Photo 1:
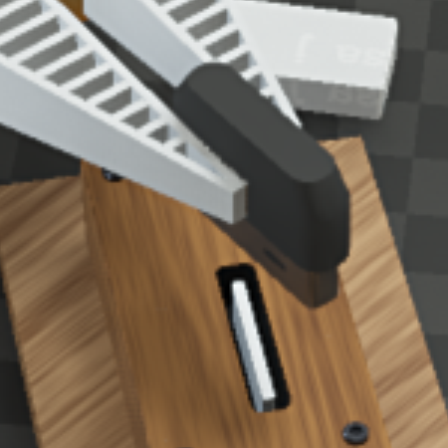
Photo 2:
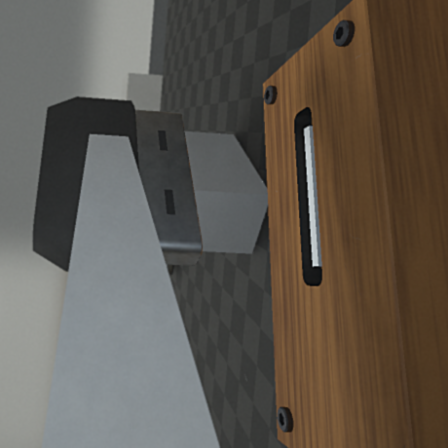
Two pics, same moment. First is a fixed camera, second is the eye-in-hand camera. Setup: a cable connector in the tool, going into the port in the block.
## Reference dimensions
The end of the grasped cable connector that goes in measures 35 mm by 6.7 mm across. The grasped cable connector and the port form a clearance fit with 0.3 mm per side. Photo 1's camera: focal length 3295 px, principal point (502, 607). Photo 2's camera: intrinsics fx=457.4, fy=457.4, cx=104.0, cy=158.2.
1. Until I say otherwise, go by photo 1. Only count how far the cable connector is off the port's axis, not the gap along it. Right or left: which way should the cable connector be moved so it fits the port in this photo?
left

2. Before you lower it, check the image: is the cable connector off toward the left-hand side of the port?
No

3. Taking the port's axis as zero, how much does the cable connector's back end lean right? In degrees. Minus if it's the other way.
0

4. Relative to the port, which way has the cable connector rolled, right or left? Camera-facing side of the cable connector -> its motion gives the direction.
Right

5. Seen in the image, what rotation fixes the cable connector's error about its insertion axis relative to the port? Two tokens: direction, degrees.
clockwise 27

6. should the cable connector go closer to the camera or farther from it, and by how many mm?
farther from the camera, 1 mm

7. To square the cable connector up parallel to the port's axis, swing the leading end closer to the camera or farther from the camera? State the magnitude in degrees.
0°
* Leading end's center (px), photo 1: (261, 245)
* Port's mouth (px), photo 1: (253, 336)
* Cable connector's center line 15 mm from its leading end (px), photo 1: (261, 182)
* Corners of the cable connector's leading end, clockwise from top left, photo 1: (182, 196), (213, 179), (342, 295), (311, 313)
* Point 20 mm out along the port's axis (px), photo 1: (252, 257)
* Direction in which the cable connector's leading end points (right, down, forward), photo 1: [-0.05, 0.61, 0.79]
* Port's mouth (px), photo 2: (307, 194)
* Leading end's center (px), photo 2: (187, 181)
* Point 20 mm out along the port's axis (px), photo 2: (209, 188)
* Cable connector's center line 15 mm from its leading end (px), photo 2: (112, 176)
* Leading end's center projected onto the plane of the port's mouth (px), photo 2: (302, 188)
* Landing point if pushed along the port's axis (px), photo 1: (262, 340)
